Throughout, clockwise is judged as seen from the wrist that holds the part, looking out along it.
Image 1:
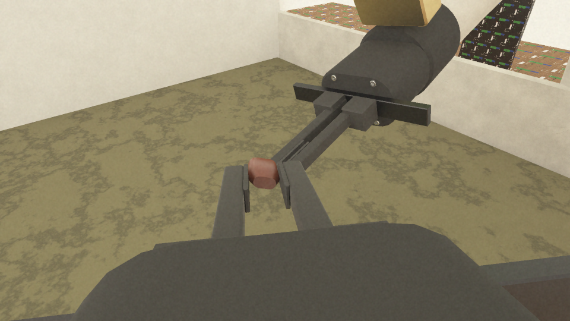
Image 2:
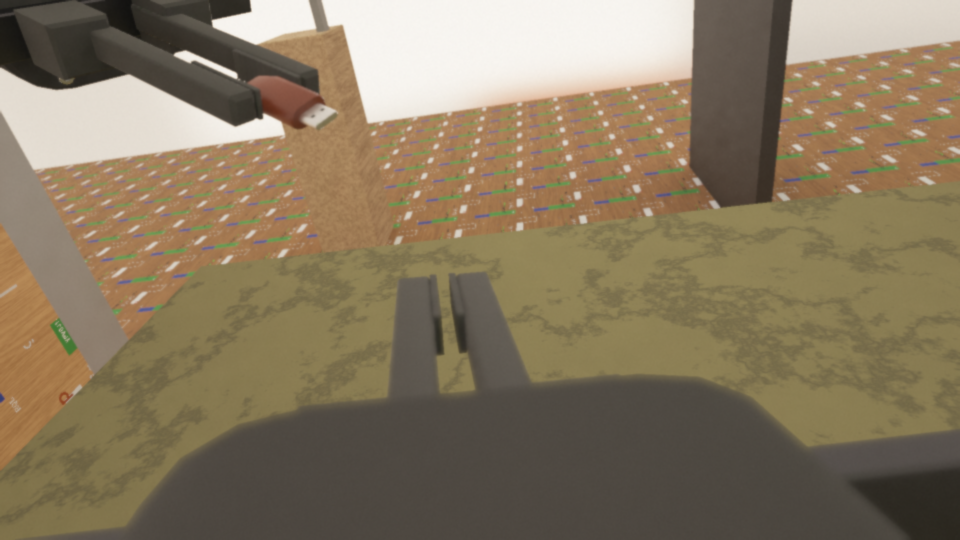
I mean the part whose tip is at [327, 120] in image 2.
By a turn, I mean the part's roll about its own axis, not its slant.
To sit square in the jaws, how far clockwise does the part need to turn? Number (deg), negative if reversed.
-14
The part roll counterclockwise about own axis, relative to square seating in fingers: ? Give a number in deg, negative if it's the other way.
-14
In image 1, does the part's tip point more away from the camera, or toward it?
away
